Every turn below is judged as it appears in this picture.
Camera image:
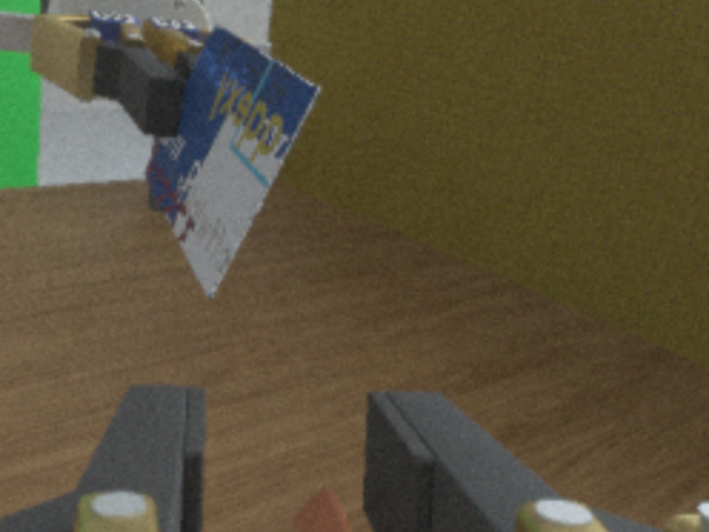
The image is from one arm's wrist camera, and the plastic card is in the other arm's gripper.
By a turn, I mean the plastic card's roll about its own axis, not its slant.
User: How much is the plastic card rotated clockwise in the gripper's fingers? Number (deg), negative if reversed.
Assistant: 18
